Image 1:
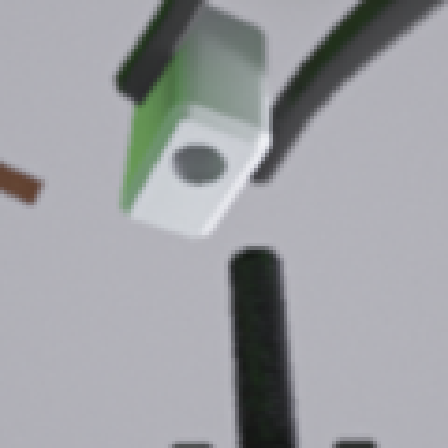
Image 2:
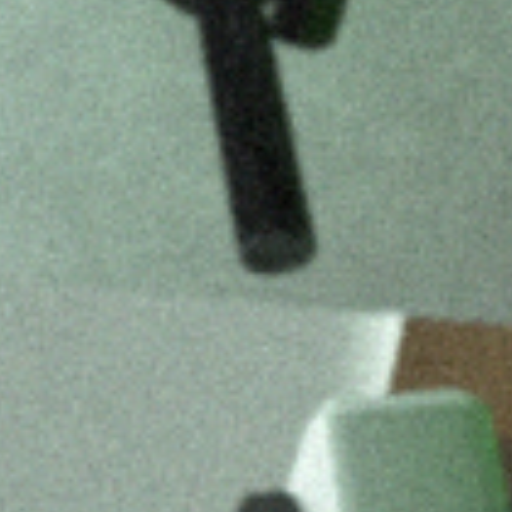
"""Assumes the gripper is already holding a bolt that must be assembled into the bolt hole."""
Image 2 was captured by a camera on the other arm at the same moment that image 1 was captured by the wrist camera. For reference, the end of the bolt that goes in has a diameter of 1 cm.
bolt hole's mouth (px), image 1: [198, 165]
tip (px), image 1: [255, 261]
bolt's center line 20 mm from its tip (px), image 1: [262, 360]
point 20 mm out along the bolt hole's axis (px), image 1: [194, 244]
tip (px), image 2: [279, 256]
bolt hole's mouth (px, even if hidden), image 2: [390, 423]
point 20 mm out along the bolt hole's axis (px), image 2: [365, 272]
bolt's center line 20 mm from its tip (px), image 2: [252, 124]
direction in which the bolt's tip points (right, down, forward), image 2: [0.22, 0.86, -0.45]
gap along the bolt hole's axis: 21.6 mm
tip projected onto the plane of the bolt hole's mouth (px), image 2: [298, 425]
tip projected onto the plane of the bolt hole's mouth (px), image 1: [254, 175]

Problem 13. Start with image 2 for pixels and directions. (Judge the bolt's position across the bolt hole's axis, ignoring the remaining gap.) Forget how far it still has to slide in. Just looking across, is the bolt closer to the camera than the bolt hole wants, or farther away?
closer

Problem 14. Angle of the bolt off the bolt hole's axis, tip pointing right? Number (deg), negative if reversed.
3.9

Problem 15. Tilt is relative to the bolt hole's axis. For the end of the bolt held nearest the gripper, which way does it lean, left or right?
left

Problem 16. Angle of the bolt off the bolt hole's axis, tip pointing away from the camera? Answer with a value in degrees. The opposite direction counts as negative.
-0.7
